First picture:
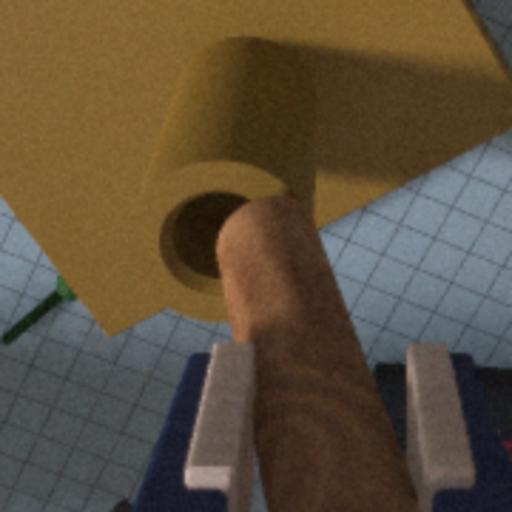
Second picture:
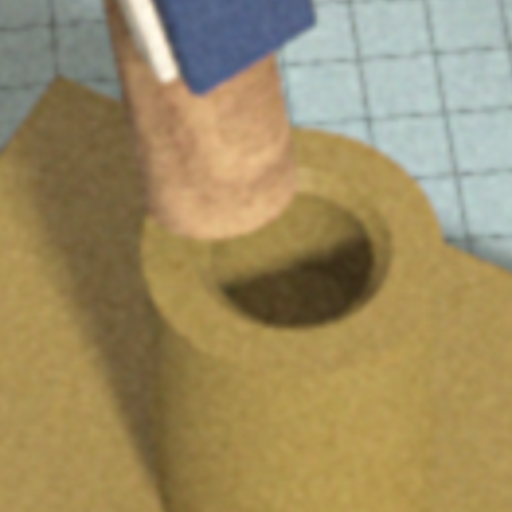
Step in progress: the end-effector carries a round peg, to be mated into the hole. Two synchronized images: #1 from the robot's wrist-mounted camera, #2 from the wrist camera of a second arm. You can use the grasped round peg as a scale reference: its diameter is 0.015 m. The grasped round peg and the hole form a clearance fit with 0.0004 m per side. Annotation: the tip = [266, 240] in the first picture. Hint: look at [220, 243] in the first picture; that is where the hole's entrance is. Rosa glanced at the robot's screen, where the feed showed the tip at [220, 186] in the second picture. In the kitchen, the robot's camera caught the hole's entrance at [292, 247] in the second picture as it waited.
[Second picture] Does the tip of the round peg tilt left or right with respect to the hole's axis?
right
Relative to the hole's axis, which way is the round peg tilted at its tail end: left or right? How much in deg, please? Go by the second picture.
left, 7 degrees
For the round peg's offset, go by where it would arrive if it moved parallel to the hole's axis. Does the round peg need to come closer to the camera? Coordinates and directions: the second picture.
Yes.
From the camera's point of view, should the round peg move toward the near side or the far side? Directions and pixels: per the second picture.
Toward the near side.
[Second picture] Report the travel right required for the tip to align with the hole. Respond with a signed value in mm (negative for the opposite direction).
6.7
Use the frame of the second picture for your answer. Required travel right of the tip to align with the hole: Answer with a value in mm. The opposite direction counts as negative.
6.7
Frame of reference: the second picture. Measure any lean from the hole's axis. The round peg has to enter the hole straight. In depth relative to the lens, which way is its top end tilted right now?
Away from the lens
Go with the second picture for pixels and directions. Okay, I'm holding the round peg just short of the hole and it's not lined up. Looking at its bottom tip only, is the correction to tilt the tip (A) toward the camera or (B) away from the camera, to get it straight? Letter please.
B
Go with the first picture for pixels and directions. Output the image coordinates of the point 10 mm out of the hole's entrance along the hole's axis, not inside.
[211, 295]
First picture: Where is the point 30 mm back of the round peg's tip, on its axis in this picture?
[320, 427]
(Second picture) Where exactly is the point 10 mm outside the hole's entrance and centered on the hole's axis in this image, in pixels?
[291, 184]
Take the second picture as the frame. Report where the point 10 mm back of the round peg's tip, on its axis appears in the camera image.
[204, 104]
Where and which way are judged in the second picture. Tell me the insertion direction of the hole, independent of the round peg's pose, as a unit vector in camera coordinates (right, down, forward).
[0.06, 0.69, 0.72]
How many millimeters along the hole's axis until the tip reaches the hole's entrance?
3.5 mm
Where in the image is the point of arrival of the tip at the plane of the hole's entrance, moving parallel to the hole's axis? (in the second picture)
[221, 208]
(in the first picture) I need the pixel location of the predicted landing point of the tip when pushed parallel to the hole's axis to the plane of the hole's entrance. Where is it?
[268, 223]
